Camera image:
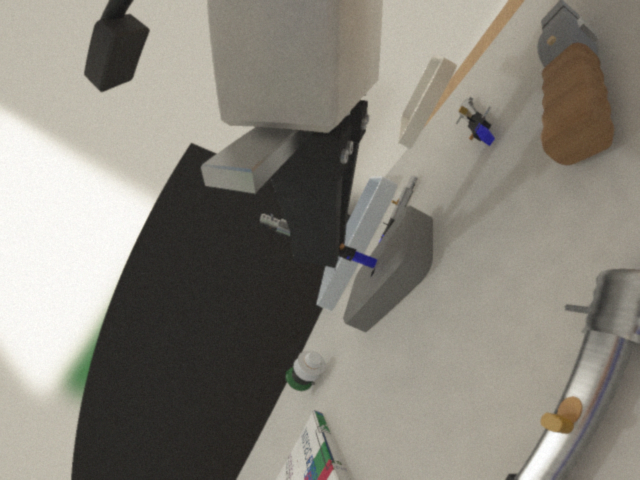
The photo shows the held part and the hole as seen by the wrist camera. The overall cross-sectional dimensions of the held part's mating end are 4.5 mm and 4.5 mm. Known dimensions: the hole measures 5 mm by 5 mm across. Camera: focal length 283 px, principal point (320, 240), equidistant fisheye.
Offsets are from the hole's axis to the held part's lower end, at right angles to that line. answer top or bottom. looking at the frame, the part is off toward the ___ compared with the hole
top

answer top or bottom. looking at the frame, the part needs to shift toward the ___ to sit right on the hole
bottom

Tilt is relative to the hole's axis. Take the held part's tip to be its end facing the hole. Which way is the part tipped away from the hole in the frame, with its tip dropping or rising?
rising

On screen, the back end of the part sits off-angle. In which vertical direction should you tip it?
Up

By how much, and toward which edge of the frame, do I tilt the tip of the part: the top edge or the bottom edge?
4° toward the bottom edge
